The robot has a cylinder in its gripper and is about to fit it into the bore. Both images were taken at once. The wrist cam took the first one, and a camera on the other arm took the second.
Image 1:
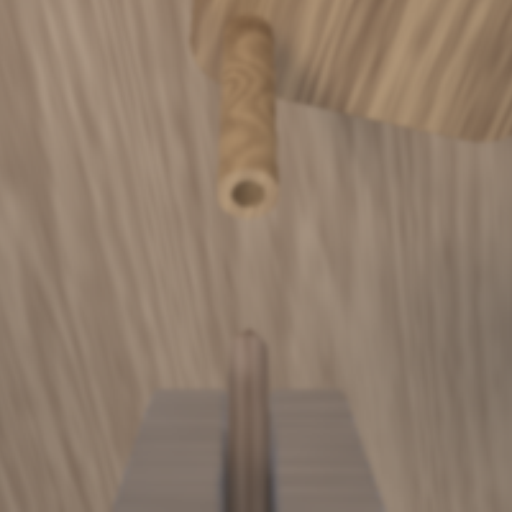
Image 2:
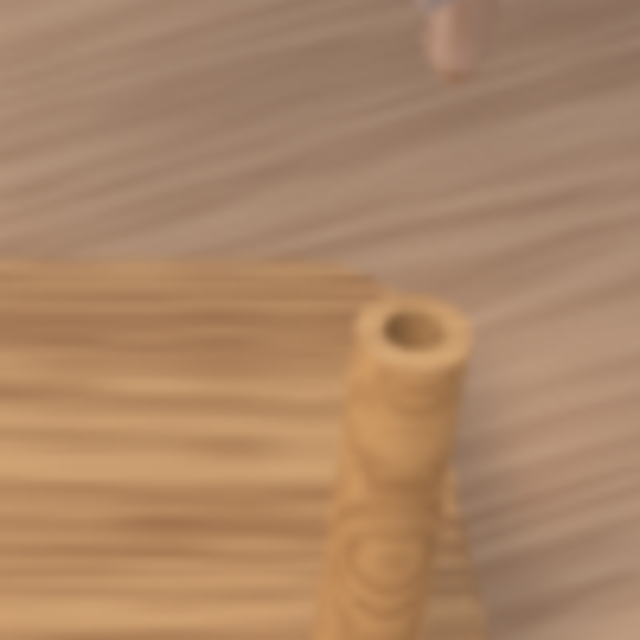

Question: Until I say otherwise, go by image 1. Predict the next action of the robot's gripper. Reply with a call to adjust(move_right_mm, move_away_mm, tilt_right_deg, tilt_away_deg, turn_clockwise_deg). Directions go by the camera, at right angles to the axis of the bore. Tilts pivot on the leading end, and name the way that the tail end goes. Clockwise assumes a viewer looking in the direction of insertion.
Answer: adjust(0.0, -0.1, 0, 0, 0)
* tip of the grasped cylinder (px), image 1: [248, 331]
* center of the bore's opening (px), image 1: [248, 194]
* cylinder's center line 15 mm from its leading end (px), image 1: [248, 440]
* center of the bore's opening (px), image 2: [414, 331]
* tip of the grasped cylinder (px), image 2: [452, 82]
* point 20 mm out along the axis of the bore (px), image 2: [444, 132]
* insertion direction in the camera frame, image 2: [0.01, 0.79, 0.62]
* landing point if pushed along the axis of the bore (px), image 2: [415, 330]
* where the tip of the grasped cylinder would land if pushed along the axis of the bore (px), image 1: [248, 194]
